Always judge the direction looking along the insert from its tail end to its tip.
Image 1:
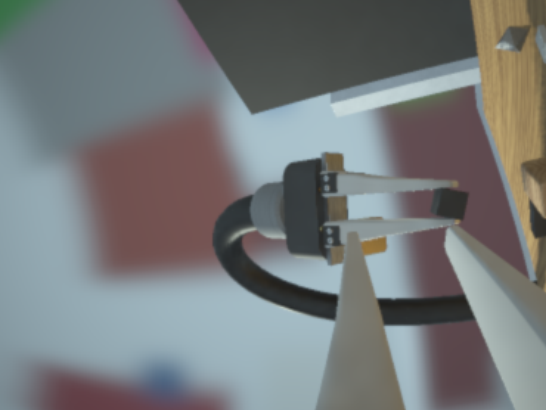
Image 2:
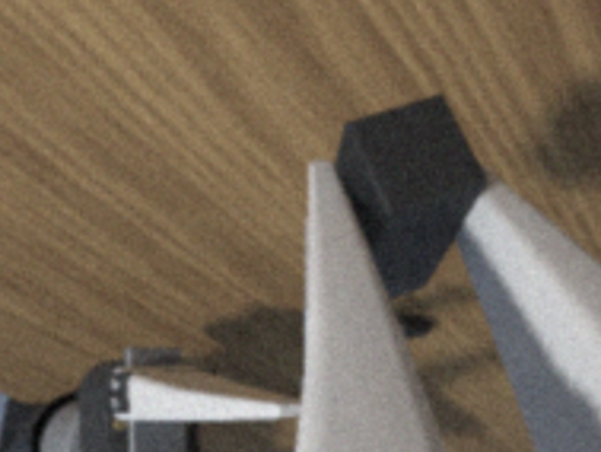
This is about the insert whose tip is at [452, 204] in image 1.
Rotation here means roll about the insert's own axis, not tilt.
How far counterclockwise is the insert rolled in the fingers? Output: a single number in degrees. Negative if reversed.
15
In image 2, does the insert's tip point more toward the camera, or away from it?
Away
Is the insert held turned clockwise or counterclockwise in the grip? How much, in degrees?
15 degrees counterclockwise
